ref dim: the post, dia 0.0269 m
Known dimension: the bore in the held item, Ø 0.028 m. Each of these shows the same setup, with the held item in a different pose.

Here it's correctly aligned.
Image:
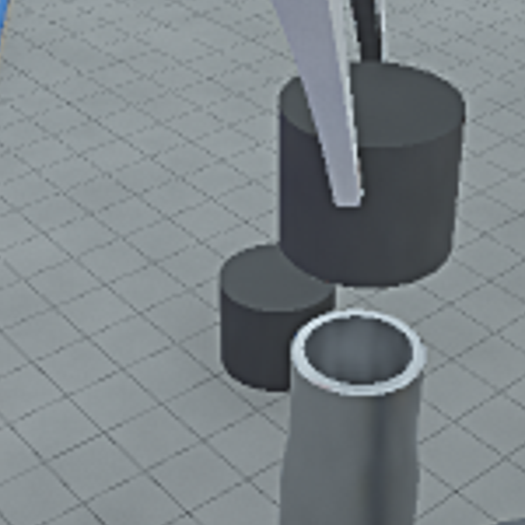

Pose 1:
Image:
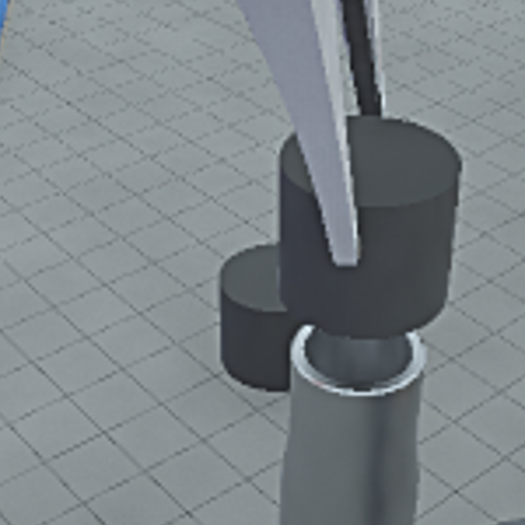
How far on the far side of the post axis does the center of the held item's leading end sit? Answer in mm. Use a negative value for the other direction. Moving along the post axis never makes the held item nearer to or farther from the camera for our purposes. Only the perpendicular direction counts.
0

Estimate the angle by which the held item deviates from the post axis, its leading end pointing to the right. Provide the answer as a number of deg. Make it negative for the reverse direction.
0

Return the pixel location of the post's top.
[358, 349]

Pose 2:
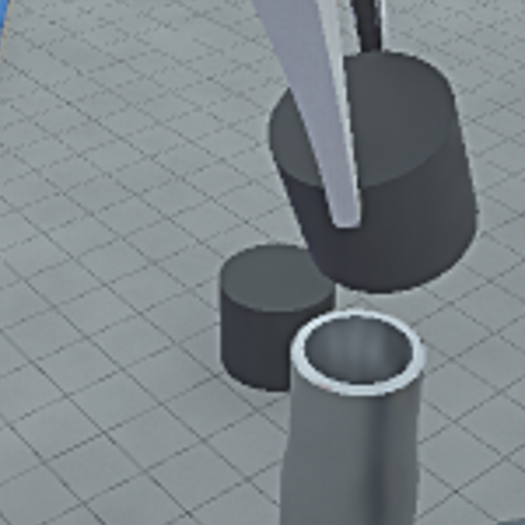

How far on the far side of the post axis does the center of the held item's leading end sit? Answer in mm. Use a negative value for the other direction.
2

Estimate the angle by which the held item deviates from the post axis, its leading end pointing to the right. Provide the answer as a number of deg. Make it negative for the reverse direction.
13

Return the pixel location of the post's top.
[358, 349]

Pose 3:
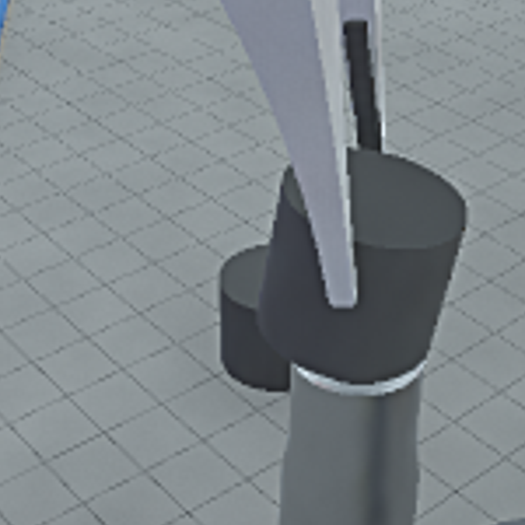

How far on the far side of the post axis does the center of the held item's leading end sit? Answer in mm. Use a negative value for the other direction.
-11

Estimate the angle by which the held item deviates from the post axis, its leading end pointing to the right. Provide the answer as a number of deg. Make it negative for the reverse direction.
-9

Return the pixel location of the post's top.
[358, 349]
